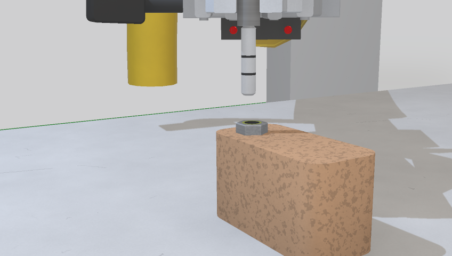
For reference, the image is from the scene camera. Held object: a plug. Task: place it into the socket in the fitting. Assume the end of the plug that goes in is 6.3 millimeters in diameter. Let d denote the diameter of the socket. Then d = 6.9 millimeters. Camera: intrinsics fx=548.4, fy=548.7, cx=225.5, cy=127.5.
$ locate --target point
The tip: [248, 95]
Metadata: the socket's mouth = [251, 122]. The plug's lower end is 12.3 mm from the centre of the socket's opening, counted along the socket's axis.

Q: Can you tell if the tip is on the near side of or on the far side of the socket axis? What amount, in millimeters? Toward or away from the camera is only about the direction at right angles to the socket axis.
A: Unclear from this view: probably between 6.0 mm to the near side and 4.0 mm to the far side. A closer look or another angle would help.
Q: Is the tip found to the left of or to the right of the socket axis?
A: left
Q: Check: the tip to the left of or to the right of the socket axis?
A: left
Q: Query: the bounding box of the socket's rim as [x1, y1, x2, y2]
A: [244, 121, 259, 123]
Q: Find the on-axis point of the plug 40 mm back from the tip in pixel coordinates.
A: [248, 1]
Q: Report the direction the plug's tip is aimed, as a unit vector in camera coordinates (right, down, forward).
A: [0.01, 0.98, 0.20]
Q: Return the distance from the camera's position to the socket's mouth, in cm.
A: 24.4 cm
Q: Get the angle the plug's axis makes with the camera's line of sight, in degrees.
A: 82°
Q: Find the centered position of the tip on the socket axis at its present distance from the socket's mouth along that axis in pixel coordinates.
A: [252, 95]
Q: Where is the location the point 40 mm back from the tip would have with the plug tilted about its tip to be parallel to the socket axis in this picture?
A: [248, 1]
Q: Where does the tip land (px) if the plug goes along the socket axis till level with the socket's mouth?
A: [248, 122]
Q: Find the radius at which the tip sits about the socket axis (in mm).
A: 1.5 mm
